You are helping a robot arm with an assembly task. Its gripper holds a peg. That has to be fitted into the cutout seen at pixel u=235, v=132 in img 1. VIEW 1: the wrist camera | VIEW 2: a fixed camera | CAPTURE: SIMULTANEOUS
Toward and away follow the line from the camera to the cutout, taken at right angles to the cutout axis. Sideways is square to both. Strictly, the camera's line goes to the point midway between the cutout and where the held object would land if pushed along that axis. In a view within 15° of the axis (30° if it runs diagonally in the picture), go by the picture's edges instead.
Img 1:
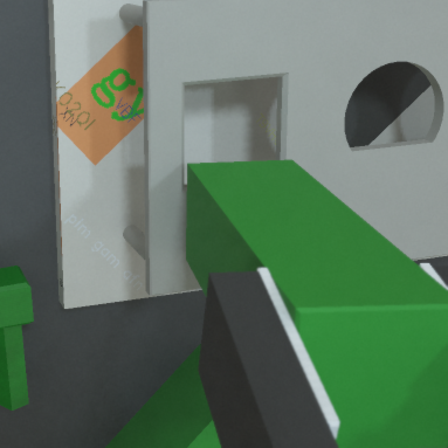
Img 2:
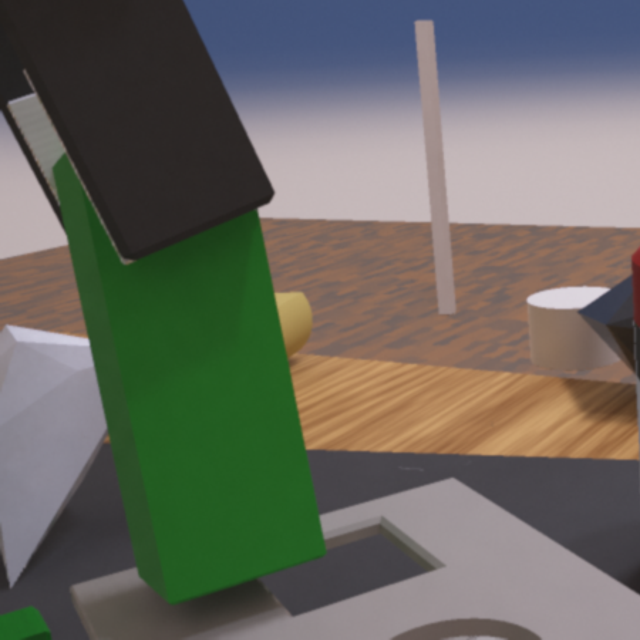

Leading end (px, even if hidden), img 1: (237,209)
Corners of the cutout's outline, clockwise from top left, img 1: (185,86), (284,76), (281,177), (185,188)
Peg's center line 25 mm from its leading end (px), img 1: (272,253)
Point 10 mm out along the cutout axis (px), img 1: (256,143)
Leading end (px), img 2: (231,568)
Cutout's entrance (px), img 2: (340,561)
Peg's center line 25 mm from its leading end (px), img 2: (201,421)
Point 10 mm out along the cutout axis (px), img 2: (334,508)
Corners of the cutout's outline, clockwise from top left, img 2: (245,557), (379,518), (439,565), (294,613)
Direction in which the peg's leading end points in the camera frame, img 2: [0.18, 0.98, 0.06]
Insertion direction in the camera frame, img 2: [0.05, 0.97, 0.22]
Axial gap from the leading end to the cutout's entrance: 4.1 mm
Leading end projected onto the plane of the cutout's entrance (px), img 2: (234,590)
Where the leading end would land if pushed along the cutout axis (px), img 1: (229,203)
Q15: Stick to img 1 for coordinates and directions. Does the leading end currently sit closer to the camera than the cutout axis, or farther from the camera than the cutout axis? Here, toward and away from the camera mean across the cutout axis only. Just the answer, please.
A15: Farther
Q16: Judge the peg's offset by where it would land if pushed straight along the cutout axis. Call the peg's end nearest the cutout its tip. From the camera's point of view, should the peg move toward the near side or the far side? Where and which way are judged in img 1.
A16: Toward the near side.
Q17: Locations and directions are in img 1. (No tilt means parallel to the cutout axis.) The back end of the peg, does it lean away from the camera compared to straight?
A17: No
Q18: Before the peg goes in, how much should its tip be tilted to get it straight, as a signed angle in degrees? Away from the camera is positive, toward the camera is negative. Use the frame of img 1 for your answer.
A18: -9.3°
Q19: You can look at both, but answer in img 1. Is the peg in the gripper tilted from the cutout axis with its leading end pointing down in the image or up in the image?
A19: Up
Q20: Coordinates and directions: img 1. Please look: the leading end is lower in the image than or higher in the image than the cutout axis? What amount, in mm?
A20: 15.8 mm lower
